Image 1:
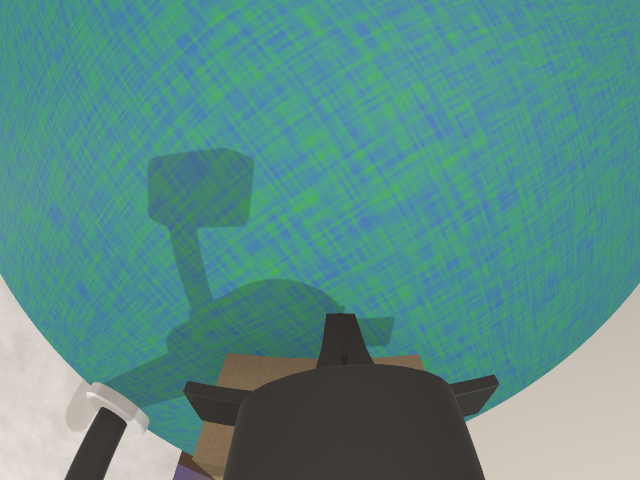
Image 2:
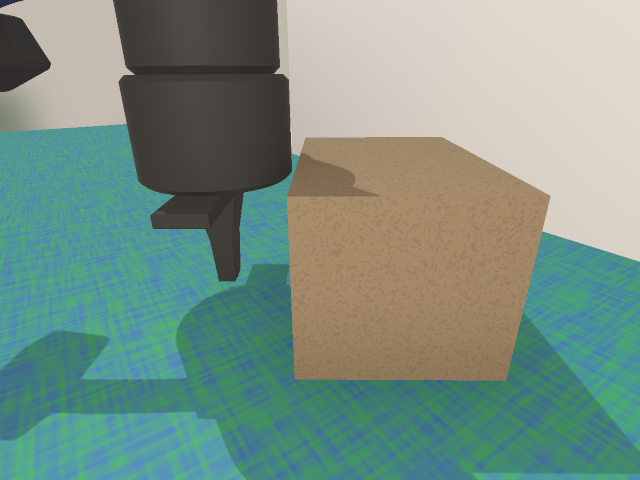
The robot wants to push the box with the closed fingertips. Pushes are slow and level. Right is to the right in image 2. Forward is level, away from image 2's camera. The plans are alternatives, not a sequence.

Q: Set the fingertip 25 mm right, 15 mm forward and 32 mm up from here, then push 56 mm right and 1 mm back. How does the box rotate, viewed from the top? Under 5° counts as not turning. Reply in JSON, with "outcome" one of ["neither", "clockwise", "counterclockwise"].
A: {"outcome": "clockwise"}

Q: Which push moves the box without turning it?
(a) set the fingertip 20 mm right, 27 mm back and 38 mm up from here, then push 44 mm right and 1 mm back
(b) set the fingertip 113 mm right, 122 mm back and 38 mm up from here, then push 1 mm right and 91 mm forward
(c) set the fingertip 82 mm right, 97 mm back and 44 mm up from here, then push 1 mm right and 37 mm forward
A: (c)

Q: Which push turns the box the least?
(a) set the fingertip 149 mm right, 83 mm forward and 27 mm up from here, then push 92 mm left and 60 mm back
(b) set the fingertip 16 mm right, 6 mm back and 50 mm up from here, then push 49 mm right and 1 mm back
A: (b)

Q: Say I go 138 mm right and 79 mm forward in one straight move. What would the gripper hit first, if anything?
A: The box
